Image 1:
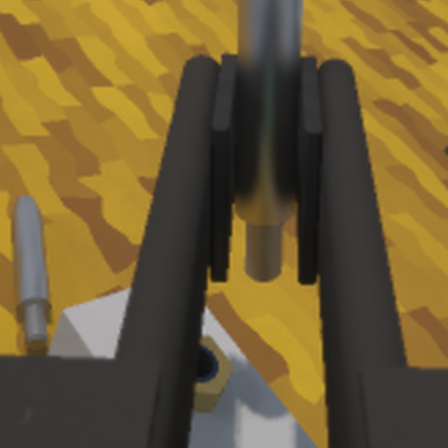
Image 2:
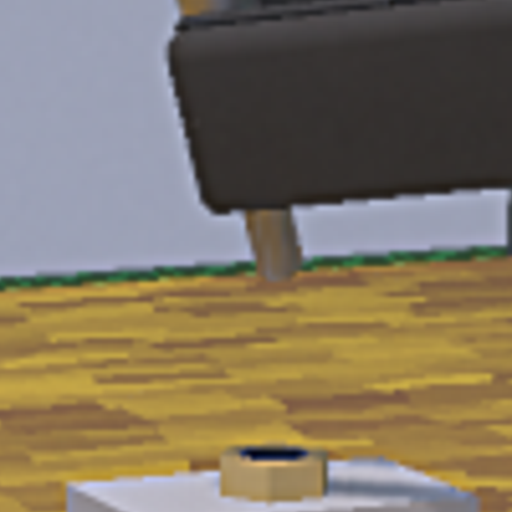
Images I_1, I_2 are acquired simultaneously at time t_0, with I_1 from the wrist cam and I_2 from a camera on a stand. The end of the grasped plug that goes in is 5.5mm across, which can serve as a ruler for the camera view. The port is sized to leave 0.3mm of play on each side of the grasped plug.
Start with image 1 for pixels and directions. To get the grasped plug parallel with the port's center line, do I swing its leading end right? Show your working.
Leading end at [263, 274]
30 mm back along its center line: [268, 90]
If it were straight, that would be at [333, 115]
The difference has a component of 70.5 px left
At about 7.26 px/mm, that's 70.5 / 7.26 = 9.7 mm
Its upper end leans asin(9.7 / 30) = 19° that way, so its leading end points right
=> No

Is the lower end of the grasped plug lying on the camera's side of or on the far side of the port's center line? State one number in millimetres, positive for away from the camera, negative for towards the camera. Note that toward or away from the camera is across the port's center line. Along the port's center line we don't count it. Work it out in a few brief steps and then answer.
Image 1: leading end at [263, 274], port at [194, 362]
Image 2: leading end at [282, 273], port at [273, 454]
Let g be the gap along the axis, d the offset away from image 1's camera, and s the offset to the right in image 1
s ≈ 4.3 mm
In image 1 it looks 15.1 mm out along the axis: 0.71 g + 0.71 d - 0.01 s = 15.1
In image 2 it looks 20.5 mm out along the axis: 0.98 g + 0.1 d + 0.18 s = 20.5
Solving: g = 20.0 mm, d = 1.3 mm
=> 1.3

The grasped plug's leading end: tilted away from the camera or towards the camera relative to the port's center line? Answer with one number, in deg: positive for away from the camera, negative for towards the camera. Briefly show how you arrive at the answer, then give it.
If it were straight, the grasped plug would be seen about 51° from end-on
It's seen about 56° from end-on
Its upper end leans 56 - 51 = 5° away from the camera, so its leading end points towards the camera
=> -5
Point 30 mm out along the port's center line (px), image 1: [255, 217]
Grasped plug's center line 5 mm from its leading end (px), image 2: [272, 234]
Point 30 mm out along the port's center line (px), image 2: [275, 191]
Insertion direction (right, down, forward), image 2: [0.02, 0.98, 0.19]
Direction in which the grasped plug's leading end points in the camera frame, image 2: [0.27, 0.88, 0.39]
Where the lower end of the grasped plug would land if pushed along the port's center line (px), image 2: [281, 446]
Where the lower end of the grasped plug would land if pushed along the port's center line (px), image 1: [222, 367]

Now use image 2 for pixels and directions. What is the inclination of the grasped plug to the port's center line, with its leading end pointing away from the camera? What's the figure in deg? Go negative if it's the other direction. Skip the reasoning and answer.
15
